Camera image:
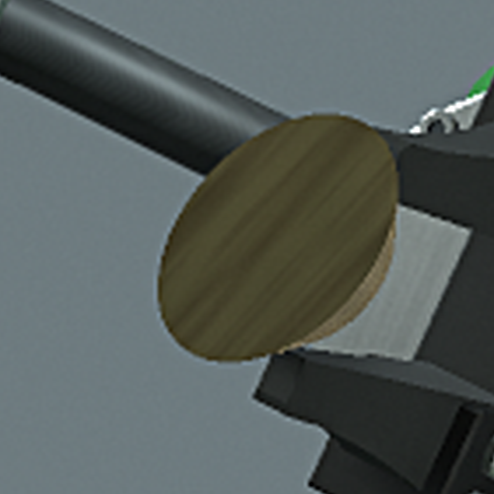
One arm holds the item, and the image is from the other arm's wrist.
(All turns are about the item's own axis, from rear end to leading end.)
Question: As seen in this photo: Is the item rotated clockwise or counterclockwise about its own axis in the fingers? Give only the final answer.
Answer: Clockwise

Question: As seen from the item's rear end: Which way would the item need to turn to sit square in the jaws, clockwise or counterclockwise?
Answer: Clockwise
